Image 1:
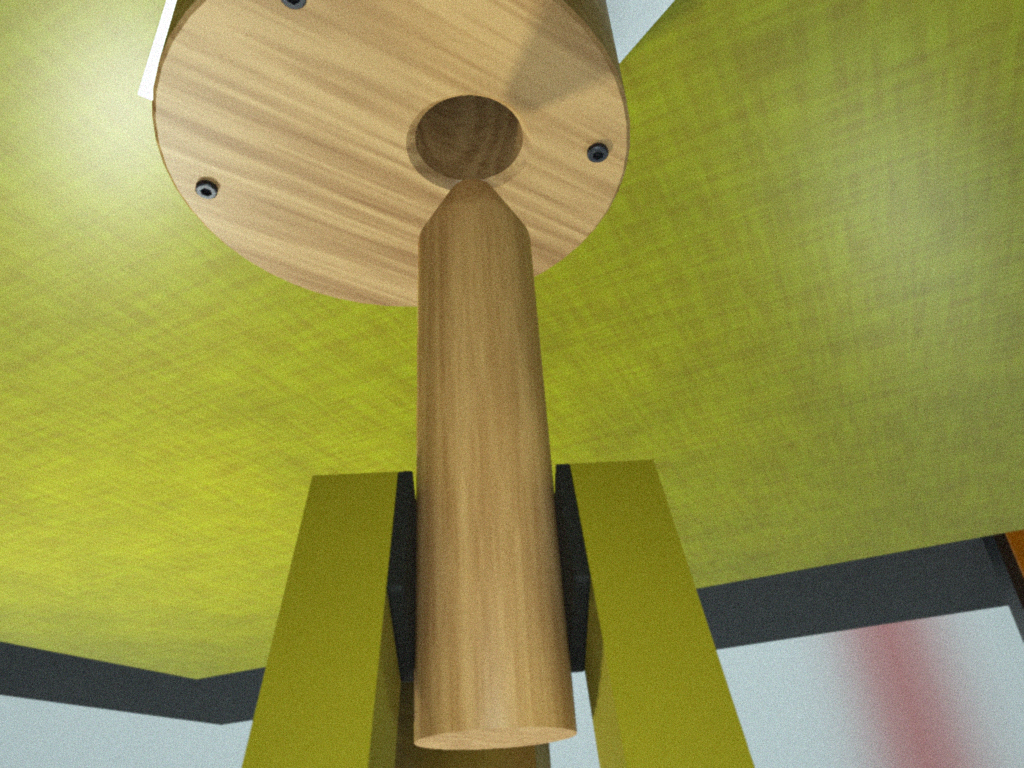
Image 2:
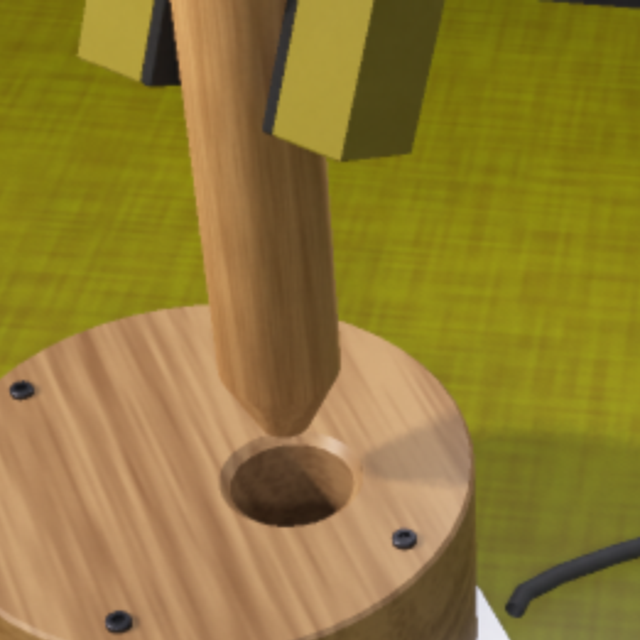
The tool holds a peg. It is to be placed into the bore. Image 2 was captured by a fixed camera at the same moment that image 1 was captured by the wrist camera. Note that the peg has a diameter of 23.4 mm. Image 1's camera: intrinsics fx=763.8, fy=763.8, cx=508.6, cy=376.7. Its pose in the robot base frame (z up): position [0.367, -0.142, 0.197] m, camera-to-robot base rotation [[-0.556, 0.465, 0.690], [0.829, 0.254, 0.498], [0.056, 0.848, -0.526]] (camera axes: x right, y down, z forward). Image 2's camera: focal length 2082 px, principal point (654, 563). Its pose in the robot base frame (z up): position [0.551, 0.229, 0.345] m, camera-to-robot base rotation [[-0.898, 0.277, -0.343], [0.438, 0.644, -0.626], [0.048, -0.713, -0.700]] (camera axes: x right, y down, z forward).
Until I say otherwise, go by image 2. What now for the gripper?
It's lined up and straight, so push it straight in.
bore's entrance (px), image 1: (469, 146)
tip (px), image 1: (472, 196)
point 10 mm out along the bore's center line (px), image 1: (470, 177)
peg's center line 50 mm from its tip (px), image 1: (480, 393)
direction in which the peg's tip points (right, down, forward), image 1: [-0.06, -0.85, 0.53]
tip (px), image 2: (285, 421)
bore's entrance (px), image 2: (291, 477)
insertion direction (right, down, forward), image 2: [-0.05, 0.71, 0.70]
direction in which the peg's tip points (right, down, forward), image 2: [-0.05, 0.71, 0.70]
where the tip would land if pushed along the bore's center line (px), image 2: (290, 479)
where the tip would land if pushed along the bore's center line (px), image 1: (470, 147)
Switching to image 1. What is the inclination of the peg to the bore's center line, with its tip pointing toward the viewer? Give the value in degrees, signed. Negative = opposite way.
0
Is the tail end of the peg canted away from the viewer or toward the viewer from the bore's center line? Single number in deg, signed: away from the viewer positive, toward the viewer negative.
0
